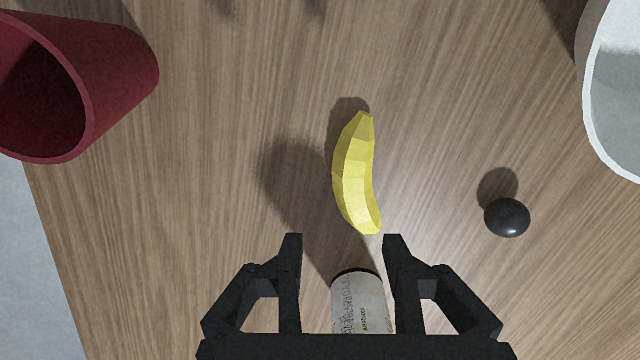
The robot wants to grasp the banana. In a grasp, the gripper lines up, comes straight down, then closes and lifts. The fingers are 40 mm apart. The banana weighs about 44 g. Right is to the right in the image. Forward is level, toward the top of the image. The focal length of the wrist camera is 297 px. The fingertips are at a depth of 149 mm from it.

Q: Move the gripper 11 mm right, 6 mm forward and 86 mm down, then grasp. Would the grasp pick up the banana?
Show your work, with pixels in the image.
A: Open fingertips: (323, 157) and (377, 157)
Their height above the table: 6 mm
Way in: clear.
The fingers overlap it by 20 mm from their tips.
Width at the pads: 28 mm
Once gripped, the pads press on it head-on.
Weight: about 44 g
Center of mass: (356, 184), 21 mm horizontally from the middle of where it's gripped
The pads can hold that.
Answer: Yes.

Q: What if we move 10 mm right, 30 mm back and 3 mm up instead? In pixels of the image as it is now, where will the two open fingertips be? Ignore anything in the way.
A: (322, 287) and (395, 287)

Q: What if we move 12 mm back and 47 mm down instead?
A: (307, 206) and (368, 206)

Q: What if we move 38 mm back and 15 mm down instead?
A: (306, 273) and (371, 273)

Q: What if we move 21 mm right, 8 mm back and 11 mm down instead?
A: (342, 240) and (415, 240)

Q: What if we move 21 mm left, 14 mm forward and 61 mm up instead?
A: (220, 344) and (353, 345)

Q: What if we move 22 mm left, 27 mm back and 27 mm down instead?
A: (272, 244) and (335, 245)

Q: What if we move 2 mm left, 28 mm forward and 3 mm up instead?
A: (296, 199) and (386, 200)

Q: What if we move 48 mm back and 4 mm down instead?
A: (305, 297) and (372, 298)
